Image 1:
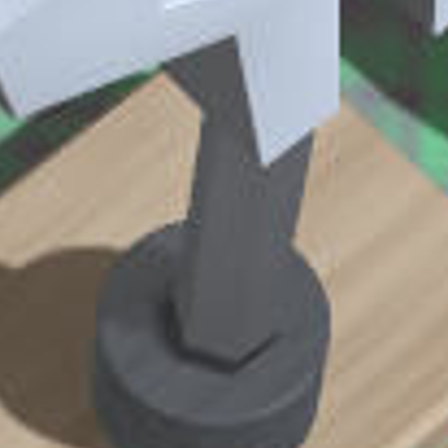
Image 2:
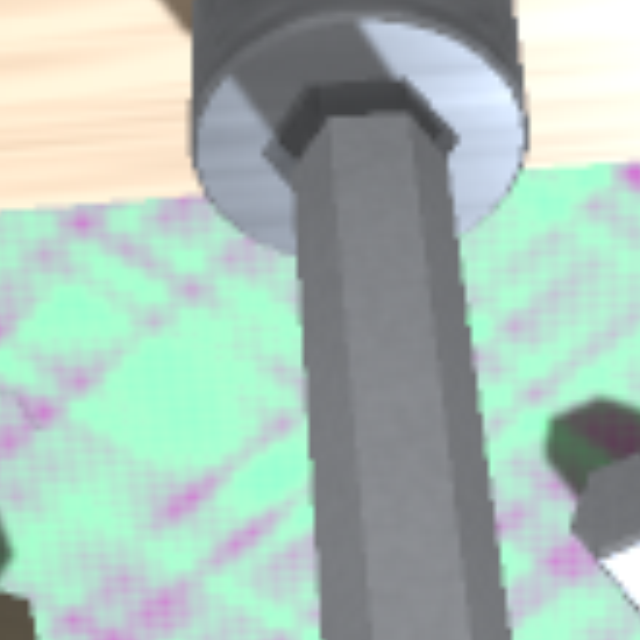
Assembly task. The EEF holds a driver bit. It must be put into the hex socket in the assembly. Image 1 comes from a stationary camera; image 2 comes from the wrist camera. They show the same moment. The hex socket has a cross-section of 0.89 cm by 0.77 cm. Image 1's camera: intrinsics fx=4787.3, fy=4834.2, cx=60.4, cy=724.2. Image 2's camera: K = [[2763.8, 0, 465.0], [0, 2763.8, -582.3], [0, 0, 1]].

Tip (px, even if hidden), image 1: [224, 318]
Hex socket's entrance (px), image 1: [214, 317]
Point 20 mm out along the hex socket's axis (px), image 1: [231, 181]
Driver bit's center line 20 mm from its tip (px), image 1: [249, 176]
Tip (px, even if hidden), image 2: [369, 159]
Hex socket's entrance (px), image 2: [360, 146]
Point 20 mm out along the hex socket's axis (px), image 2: [374, 450]
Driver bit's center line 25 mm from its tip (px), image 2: [407, 552]
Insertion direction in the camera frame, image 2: [-0.07, -0.49, 0.87]
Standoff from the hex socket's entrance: 0.3 mm
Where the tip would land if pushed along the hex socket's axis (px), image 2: [368, 155]
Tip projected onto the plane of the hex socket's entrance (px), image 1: [224, 320]
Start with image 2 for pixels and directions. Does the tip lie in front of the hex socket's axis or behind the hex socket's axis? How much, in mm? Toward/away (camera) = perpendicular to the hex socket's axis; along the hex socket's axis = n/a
Behind, 0.7 mm
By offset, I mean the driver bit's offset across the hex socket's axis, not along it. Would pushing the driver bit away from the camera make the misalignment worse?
Yes
